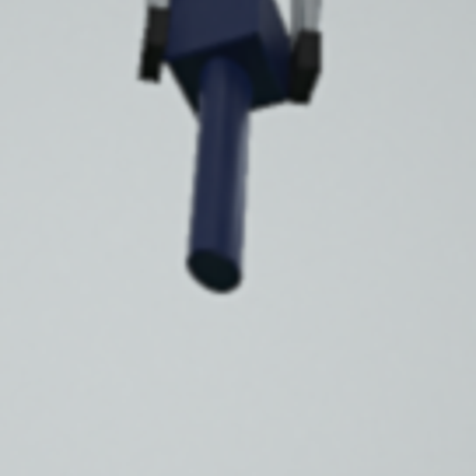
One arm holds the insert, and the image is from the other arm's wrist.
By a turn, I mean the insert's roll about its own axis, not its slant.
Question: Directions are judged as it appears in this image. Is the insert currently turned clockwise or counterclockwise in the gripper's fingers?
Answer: Counterclockwise

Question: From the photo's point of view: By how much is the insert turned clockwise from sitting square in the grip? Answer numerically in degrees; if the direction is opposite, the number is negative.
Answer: -31.6

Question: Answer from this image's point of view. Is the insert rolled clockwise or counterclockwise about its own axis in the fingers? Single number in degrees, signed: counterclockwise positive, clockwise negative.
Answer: 31.6

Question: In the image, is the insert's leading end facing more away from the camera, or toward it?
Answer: Toward

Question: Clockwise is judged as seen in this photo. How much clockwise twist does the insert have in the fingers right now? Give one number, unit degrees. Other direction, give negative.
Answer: -31.6
